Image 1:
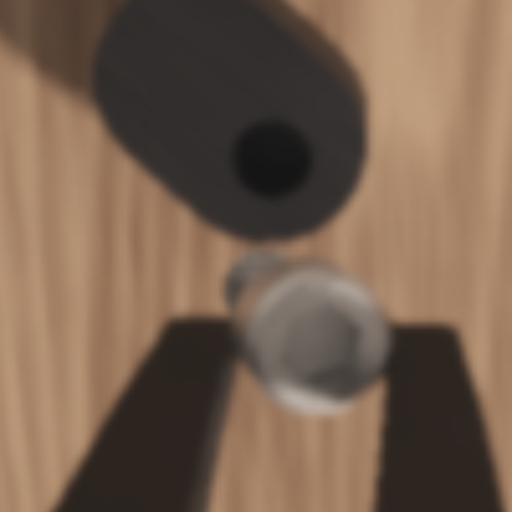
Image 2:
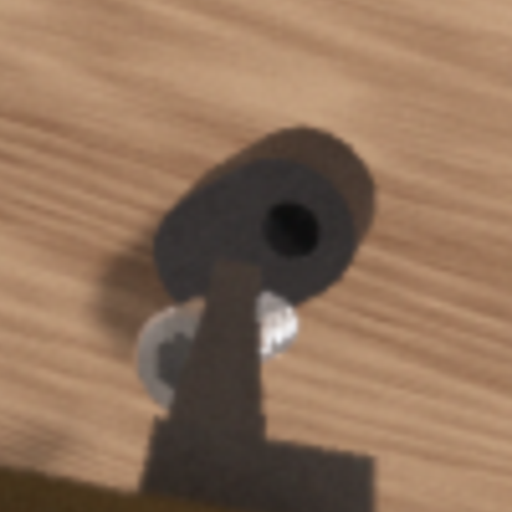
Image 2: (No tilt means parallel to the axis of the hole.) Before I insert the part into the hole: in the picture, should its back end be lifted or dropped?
Dropped
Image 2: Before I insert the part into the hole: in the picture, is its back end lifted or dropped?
Lifted
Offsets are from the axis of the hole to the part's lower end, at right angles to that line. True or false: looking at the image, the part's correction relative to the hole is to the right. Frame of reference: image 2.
False
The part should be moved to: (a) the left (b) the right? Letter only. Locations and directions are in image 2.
a
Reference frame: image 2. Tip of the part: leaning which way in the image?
Right
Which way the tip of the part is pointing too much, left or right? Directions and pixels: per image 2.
It points too much to the right.
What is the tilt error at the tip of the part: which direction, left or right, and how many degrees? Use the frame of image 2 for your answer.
Right, 5°
